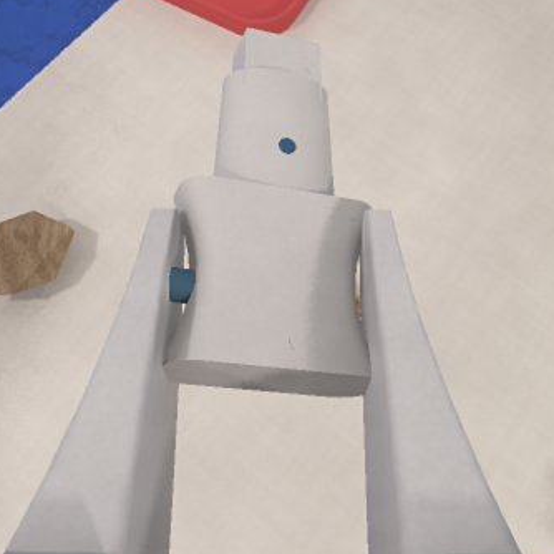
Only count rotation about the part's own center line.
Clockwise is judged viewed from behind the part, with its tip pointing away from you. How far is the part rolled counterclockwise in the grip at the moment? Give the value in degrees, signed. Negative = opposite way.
-19
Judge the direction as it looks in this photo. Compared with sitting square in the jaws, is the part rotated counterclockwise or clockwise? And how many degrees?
19° clockwise
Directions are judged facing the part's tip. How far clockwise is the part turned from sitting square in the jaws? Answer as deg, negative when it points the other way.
-19
